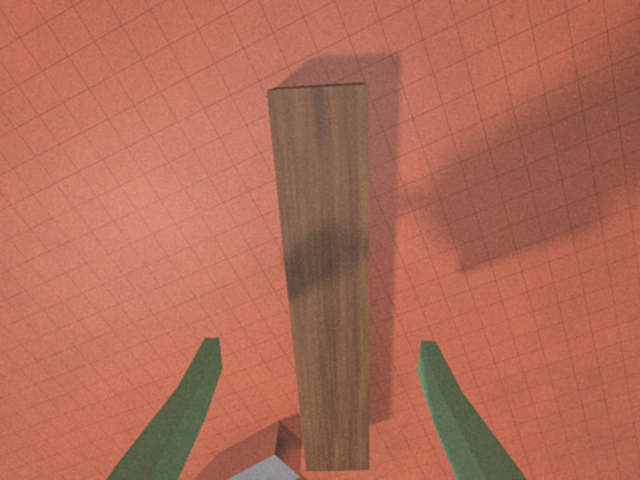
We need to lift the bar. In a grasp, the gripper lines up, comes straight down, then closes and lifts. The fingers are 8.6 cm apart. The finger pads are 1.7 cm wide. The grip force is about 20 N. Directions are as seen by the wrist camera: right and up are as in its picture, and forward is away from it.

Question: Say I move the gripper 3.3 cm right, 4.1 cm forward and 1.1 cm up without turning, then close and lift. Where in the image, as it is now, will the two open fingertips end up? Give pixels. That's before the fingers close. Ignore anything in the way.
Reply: [300, 310] and [459, 312]

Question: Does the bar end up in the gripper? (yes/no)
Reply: no
